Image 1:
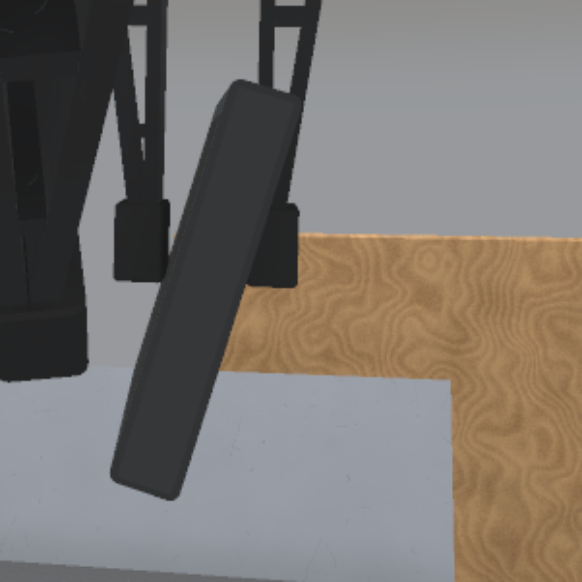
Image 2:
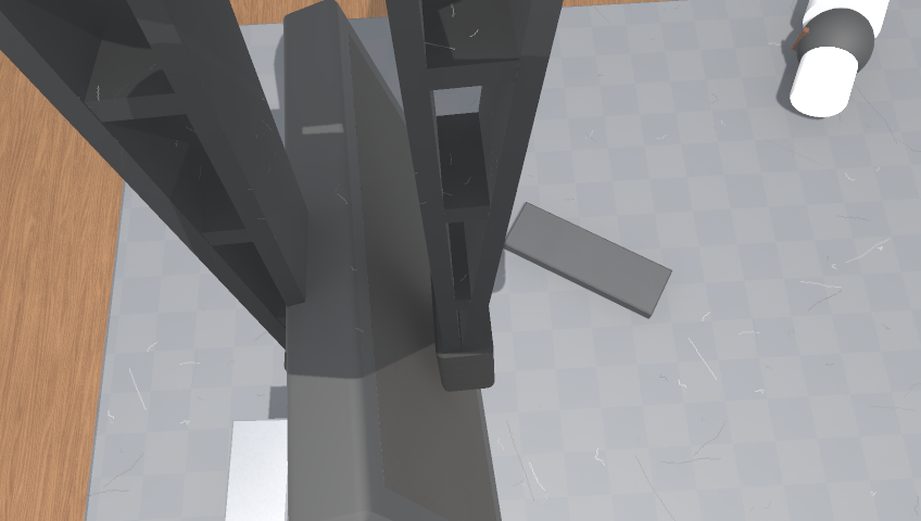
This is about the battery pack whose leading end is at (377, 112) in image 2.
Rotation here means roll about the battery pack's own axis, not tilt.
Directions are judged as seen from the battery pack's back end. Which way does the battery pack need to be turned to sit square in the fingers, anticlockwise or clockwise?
clockwise
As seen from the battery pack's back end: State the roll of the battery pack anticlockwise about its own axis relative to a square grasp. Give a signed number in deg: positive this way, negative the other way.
15.8
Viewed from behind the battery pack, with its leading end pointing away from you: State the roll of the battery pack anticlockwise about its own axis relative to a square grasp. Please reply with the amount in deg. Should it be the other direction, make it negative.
15.8
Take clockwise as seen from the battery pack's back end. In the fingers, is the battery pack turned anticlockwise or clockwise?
anticlockwise
